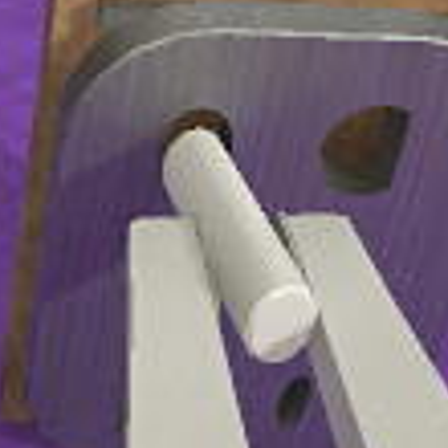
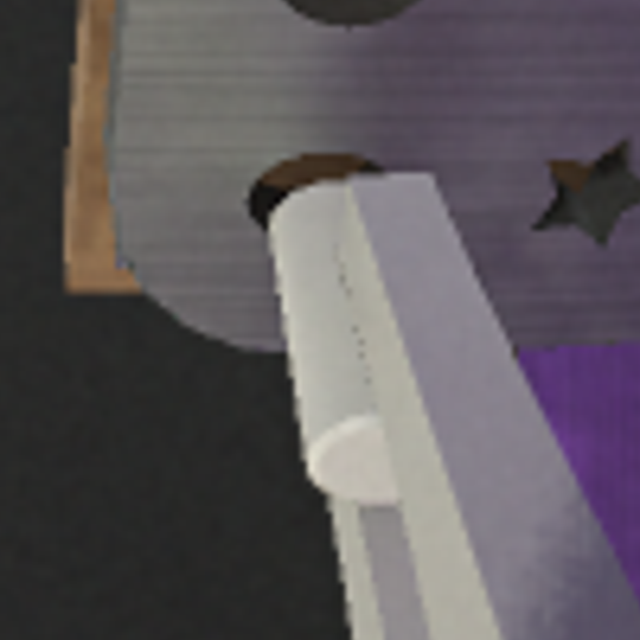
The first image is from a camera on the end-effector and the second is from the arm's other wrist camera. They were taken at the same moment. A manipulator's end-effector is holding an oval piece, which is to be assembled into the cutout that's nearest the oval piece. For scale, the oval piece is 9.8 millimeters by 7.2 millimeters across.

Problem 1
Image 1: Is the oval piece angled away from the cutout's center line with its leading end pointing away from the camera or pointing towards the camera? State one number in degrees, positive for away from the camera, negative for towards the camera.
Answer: 1.2

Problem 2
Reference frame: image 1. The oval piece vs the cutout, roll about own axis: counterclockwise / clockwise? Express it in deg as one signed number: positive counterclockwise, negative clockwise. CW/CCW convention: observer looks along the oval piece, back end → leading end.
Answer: 3.1

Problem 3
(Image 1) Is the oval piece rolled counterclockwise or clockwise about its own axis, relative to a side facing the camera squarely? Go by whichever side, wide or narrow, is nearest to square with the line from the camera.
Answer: Clockwise

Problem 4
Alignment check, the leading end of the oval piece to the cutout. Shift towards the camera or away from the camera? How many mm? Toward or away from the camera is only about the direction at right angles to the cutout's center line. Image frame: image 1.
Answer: Towards, 1 mm

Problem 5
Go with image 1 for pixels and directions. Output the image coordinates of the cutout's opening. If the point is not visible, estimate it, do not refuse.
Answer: (196, 148)

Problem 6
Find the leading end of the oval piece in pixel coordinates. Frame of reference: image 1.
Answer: (191, 162)

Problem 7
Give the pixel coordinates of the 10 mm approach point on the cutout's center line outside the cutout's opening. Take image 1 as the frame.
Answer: (210, 199)

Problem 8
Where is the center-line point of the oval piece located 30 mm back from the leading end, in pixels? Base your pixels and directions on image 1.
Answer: (279, 322)

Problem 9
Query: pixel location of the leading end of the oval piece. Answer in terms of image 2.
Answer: (334, 220)

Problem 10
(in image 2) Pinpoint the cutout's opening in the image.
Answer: (321, 199)

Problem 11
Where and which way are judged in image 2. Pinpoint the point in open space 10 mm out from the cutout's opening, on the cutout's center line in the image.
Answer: (343, 280)

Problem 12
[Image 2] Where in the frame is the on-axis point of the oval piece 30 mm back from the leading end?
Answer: (386, 455)

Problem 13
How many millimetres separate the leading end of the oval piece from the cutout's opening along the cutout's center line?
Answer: 2 mm

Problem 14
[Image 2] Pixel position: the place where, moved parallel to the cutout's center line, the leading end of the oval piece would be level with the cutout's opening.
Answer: (330, 206)

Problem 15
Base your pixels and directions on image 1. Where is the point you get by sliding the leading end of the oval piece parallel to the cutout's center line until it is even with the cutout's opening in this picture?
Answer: (189, 153)

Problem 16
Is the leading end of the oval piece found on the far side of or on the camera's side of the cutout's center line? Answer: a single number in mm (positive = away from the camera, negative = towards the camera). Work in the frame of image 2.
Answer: 1

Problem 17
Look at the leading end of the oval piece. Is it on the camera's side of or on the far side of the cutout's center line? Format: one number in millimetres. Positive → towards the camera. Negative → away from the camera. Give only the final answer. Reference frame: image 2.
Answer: -1
